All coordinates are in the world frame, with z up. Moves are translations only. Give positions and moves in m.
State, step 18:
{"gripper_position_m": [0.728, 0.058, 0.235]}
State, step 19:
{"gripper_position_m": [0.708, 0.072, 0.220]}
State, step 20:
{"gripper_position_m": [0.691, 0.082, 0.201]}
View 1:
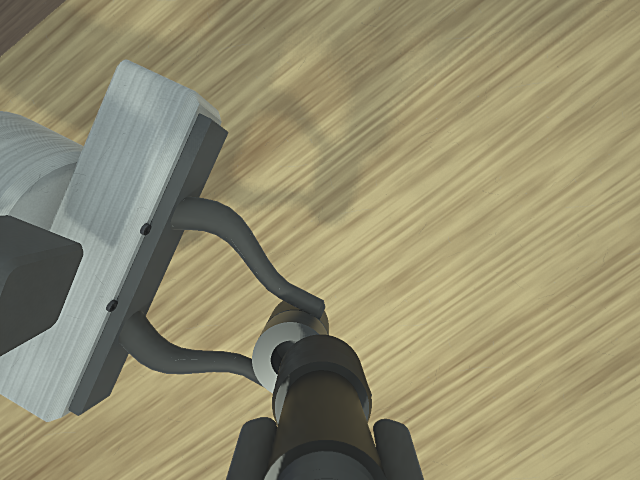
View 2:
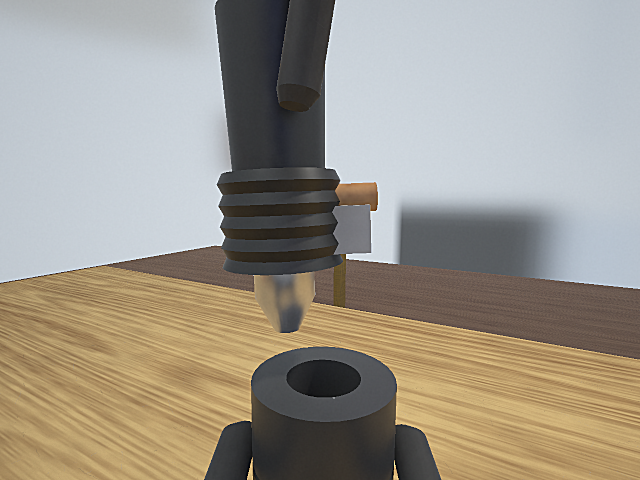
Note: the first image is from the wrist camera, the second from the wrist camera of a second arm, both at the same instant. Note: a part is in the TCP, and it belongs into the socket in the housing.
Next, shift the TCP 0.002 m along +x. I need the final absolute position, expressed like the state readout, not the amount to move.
[0.693, 0.082, 0.201]

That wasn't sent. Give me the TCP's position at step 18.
[0.728, 0.058, 0.235]
